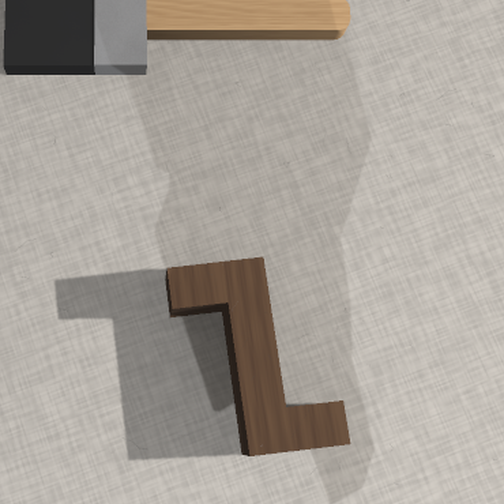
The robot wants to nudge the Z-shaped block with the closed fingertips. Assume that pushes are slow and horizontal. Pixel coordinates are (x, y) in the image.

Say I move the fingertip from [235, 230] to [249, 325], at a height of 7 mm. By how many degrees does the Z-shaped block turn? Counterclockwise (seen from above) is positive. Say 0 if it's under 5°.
0
